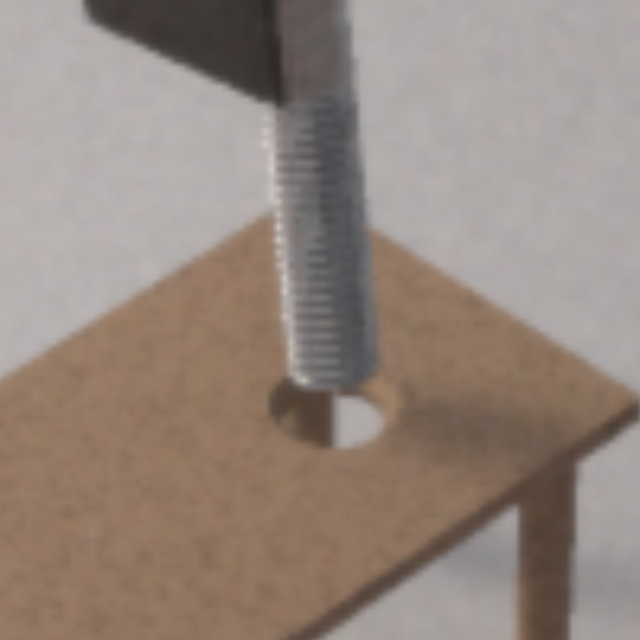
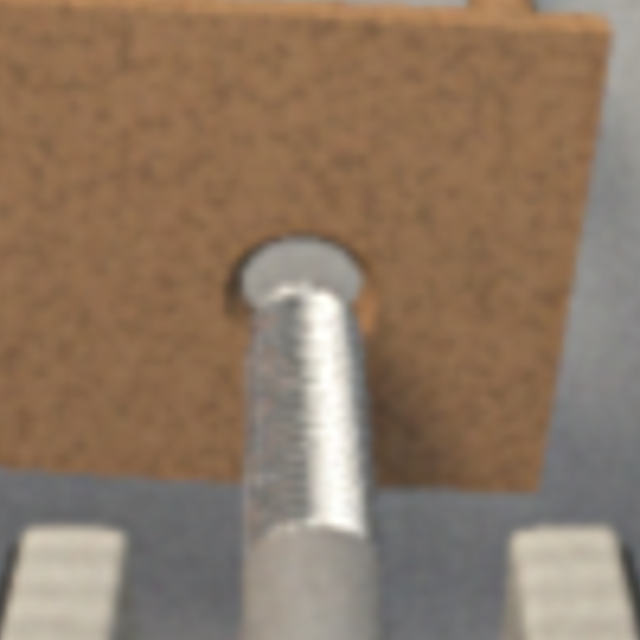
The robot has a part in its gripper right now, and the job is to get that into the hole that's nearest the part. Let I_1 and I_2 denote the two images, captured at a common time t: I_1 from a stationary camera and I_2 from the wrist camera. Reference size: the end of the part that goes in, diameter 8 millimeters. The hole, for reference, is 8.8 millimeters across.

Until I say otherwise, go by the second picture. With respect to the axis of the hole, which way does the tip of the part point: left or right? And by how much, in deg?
1° left
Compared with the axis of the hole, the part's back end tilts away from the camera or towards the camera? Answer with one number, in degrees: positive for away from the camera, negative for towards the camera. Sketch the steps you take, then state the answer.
If it were straight, the part would be seen about 37° from end-on
It's seen about 30° from end-on
Its back end leans 37 - 30 = 7° towards the camera, so its tip points away from the camera
So: -7
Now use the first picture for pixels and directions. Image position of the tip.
(335, 367)
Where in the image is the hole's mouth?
(333, 404)
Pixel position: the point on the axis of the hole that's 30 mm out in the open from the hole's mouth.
(333, 115)
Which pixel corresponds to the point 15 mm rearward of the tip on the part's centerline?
(320, 214)
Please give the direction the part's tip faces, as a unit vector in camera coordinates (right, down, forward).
[0.07, 0.72, 0.69]
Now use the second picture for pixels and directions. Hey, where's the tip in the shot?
(304, 331)
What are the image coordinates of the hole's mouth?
(301, 299)
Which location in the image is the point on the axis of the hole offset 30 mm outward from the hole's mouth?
(299, 597)
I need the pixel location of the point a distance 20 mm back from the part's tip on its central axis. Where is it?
(309, 495)
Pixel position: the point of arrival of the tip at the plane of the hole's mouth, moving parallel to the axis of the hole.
(304, 298)
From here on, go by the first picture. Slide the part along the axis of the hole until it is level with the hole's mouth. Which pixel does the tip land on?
(335, 402)
